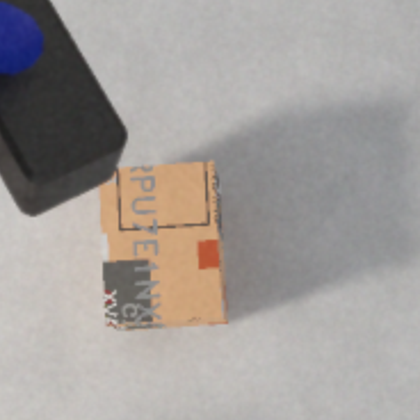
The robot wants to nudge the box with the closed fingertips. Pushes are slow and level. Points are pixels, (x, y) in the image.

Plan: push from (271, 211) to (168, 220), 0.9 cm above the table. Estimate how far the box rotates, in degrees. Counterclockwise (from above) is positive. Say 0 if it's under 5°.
35
